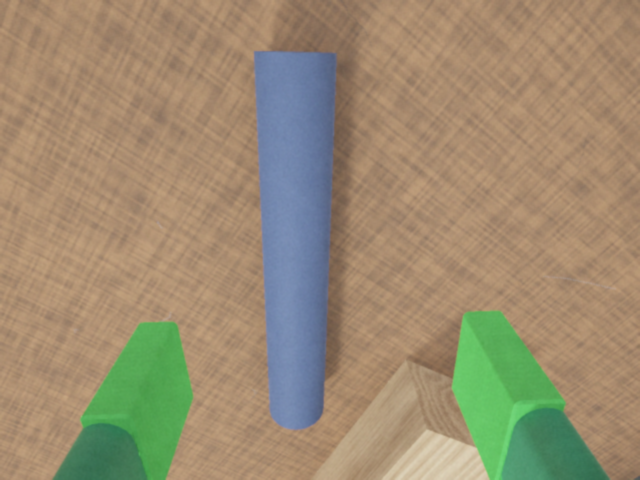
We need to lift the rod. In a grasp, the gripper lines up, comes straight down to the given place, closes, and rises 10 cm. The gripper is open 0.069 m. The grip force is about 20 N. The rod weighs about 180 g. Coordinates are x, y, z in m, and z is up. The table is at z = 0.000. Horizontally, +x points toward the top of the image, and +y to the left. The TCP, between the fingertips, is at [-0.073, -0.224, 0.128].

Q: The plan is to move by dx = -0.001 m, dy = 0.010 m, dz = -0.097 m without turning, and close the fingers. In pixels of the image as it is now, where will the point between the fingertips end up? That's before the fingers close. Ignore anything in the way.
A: [295, 217]

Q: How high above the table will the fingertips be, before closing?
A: 0.031 m

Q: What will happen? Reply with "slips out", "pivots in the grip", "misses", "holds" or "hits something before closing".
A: slips out

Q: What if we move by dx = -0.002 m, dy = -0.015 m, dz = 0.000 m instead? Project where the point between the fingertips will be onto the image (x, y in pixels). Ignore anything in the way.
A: [378, 363]

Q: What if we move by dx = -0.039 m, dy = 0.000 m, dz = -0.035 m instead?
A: [319, 372]
